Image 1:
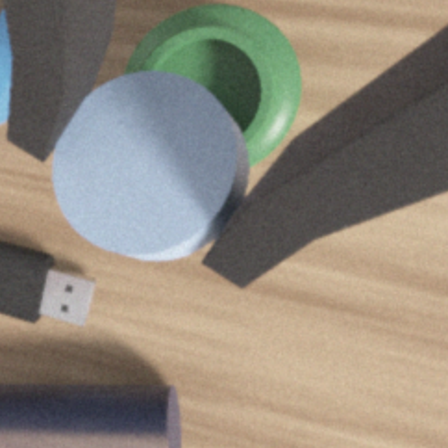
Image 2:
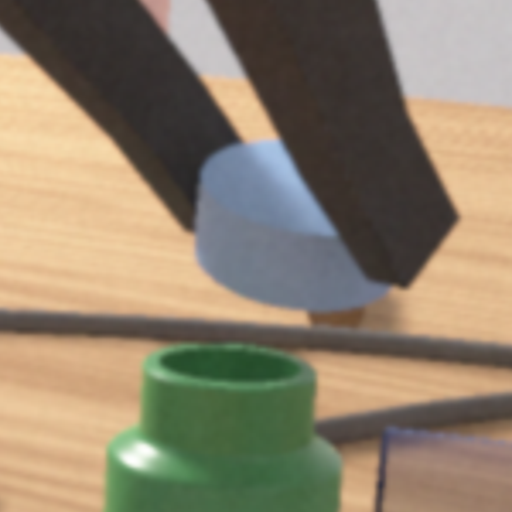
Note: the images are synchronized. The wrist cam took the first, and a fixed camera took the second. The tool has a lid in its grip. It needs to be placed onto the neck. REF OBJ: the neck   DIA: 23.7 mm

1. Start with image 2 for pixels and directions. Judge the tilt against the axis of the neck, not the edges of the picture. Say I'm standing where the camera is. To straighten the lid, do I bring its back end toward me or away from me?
Away
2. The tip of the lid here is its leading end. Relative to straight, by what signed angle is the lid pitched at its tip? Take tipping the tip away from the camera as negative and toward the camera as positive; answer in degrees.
-17°
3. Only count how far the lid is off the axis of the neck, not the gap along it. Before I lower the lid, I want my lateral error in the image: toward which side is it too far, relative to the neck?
The right.
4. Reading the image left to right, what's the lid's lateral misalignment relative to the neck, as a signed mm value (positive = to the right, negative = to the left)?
+8 mm
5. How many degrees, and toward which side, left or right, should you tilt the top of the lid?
3 degrees, left
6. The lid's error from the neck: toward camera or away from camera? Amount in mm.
Away from camera, 11 mm.
